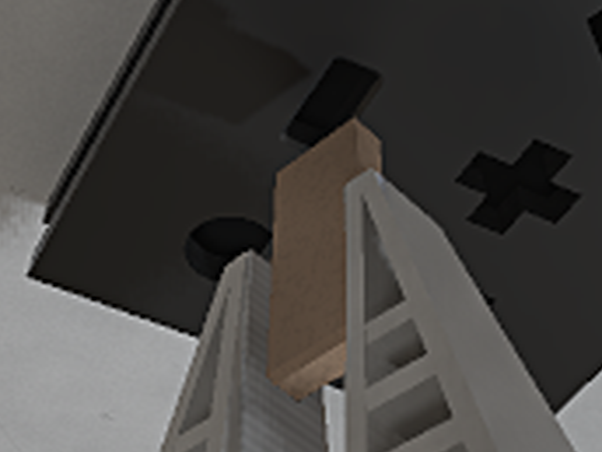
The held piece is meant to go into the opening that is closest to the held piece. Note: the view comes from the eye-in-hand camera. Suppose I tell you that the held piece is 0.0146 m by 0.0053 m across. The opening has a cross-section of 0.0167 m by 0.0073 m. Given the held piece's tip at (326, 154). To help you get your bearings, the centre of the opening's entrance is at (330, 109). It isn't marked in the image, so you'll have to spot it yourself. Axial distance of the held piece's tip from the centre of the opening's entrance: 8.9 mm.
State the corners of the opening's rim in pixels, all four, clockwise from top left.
(336, 58), (381, 77), (325, 156), (281, 138)
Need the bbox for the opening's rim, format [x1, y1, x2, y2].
[281, 58, 381, 156]
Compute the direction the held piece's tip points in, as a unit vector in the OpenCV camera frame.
[0.05, -0.46, 0.89]
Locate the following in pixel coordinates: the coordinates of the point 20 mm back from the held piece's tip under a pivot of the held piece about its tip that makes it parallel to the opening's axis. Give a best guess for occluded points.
(332, 263)
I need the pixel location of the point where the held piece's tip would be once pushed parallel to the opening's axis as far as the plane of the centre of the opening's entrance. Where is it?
(324, 113)
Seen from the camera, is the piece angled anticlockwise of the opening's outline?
No
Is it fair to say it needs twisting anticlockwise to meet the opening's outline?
Yes
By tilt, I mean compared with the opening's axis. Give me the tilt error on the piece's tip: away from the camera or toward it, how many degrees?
Away from the camera, 3°
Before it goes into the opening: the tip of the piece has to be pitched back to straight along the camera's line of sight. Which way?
Toward the lens
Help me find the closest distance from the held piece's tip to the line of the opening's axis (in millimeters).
1.1
